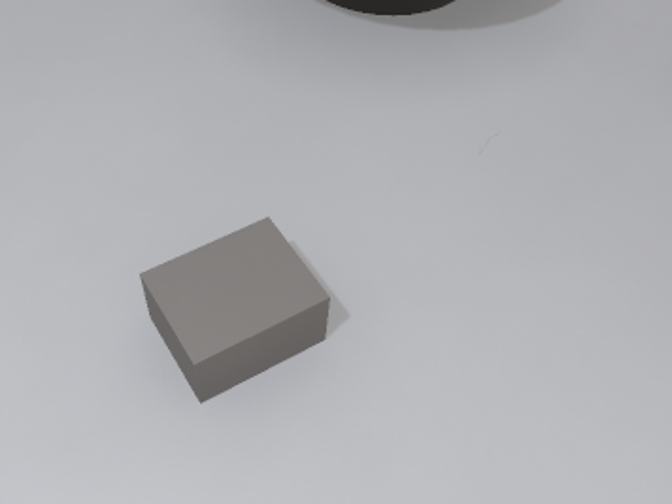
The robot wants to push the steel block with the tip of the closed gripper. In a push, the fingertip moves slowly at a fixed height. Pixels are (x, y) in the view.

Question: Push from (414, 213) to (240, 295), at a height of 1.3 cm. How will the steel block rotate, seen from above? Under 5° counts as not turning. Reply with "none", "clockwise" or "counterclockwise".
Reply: none
